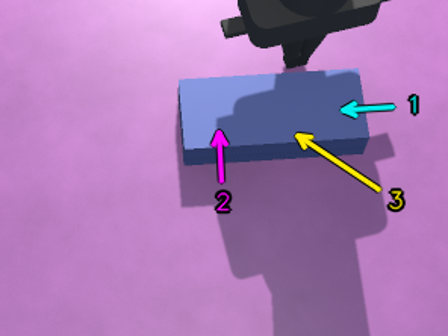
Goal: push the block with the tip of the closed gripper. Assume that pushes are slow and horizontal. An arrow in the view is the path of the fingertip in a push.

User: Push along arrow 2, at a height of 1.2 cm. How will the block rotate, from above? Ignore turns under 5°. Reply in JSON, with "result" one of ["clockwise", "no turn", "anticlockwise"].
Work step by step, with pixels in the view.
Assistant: The push goes from (221, 181) to (219, 132).
In the view, it goes mostly up.
The center of mass is at (271, 117).
The push's line passes left of the center of mass.
Pushing up, left of the center of mass, turns it clockwise.
Answer: {"result": "clockwise"}
